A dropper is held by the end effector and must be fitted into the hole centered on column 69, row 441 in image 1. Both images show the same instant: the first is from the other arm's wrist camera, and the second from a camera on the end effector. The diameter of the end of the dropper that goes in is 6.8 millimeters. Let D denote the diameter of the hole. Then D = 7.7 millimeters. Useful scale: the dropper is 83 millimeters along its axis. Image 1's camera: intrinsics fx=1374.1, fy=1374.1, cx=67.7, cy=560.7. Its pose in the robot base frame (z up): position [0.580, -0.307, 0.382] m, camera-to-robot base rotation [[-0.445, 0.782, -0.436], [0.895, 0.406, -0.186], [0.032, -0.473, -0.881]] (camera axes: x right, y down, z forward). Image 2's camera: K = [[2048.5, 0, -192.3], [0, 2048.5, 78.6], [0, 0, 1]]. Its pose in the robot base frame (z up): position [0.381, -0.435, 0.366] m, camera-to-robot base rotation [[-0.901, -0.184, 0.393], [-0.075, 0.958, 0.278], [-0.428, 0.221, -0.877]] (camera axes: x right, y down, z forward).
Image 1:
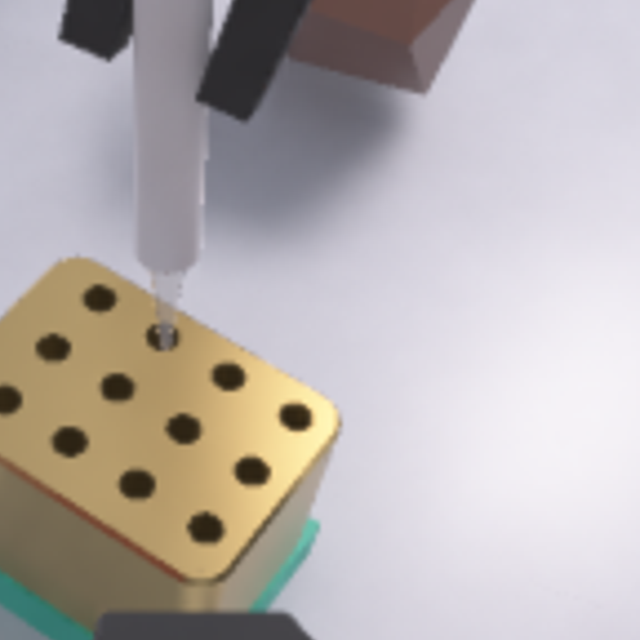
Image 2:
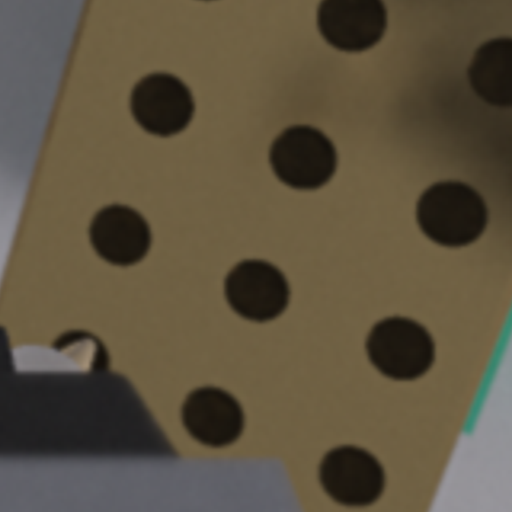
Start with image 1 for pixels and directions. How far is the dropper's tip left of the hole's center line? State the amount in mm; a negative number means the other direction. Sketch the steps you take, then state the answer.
Leading end at (165, 348), hole at (69, 441)
Gap along the axis ≈ 35.9 mm
Pushed straight in, it lands at (148, 454)
Its miss has a component of 79.9 px right
Scale that way ≈ 4.84 px/mm
Offset = 79.9 / 4.84 = 16.5 mm
=> -16.5

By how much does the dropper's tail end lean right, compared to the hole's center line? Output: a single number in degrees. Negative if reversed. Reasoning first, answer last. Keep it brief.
Leading end at (165, 348)
50 mm back along its center line: (170, 116)
If it were straight, that would be at (196, 147)
The difference has a component of 27.6 px left
At about 6.56 px/mm, that's 27.6 / 6.56 = 4.2 mm
Its tail end leans asin(4.2 / 50) = 5° that way, so its leading end points right
=> -5

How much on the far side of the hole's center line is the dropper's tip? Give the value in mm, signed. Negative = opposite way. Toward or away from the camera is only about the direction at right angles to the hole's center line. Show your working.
Image 1: leading end at (165, 348), hole at (69, 441)
Image 2: leading end at (88, 345), hole at (161, 104)
Let g be the gap along the axis, d the offset away from image 1's camera, and s the offset to the right in image 1
s ≈ 16.5 mm
In image 1 it looks 17.9 mm out along the axis: 0.55 g + 0.84 d - 0.04 s = 17.9
In image 2 it looks 21.4 mm out along the axis: 0.36 g - 0.82 d + 0.45 s = 21.4
Solving: g = 35.8 mm, d = -1.3 mm
=> -1.3

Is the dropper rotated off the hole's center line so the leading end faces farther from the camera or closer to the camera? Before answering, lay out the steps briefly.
Leading end at (165, 348)
50 mm back along its center line: (170, 116)
If it were straight, that would be at (196, 147)
The difference has a component of 31.1 px farther from the camera
At about 4.79 px/mm, that's 31.1 / 4.79 = 6.5 mm
Its tail end leans asin(6.5 / 50) = 7° that way, so its leading end points closer to the camera
=> closer

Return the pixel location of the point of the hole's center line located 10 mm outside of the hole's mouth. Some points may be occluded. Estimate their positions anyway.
(71, 414)

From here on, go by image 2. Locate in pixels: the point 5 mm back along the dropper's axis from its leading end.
(77, 357)

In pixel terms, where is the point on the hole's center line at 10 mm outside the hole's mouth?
(136, 125)

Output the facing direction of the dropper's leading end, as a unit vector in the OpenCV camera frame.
[0.33, -0.12, 0.94]

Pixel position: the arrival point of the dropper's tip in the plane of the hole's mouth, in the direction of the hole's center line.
(183, 242)

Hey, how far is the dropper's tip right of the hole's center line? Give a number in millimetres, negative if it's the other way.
3.3
